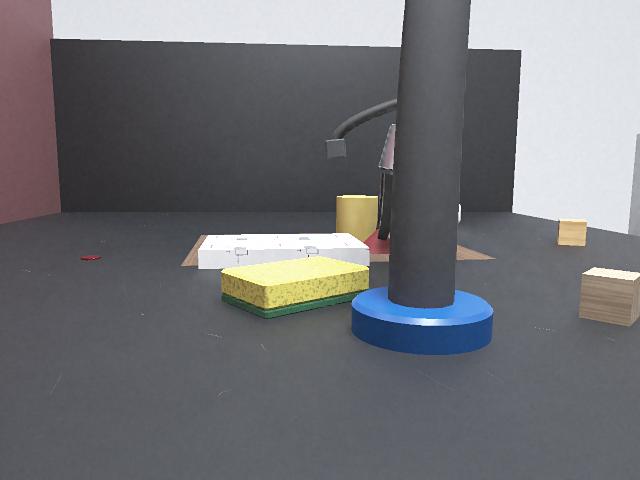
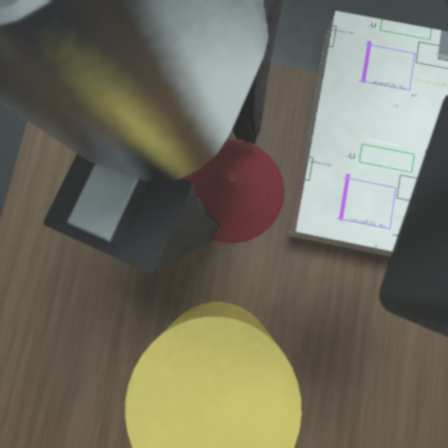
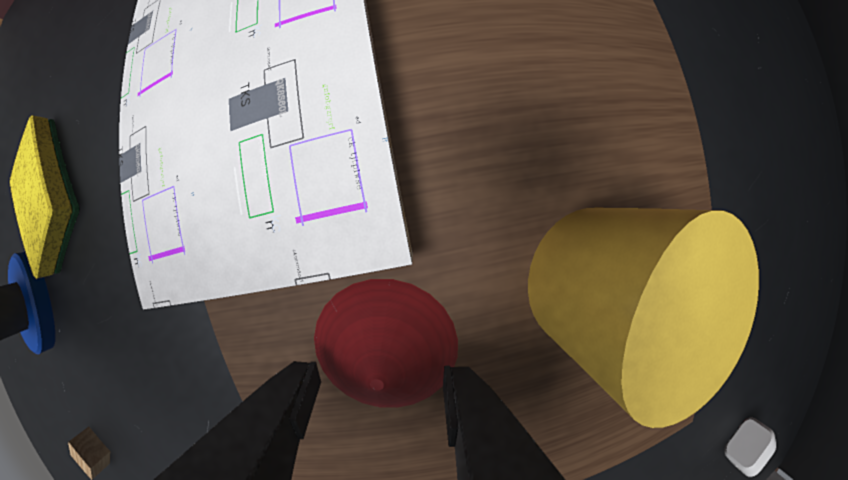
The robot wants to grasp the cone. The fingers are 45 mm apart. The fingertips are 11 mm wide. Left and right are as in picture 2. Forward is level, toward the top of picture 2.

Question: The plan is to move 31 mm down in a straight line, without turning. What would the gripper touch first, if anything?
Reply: The cone
